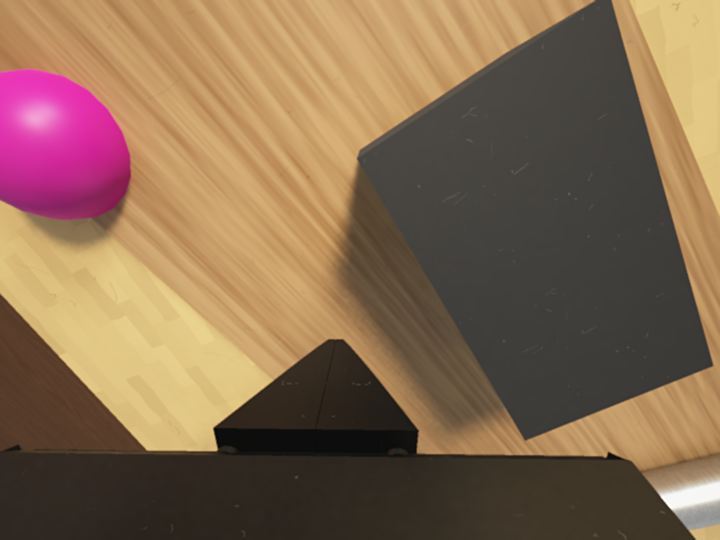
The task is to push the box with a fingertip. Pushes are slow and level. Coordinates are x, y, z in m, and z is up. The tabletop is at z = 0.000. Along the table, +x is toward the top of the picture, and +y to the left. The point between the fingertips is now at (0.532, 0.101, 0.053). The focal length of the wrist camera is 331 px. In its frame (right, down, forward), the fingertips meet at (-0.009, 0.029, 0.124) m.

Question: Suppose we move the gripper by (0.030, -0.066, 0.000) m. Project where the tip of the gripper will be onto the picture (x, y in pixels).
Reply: (529, 274)

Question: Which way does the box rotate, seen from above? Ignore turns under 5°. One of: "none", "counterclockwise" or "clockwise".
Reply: none
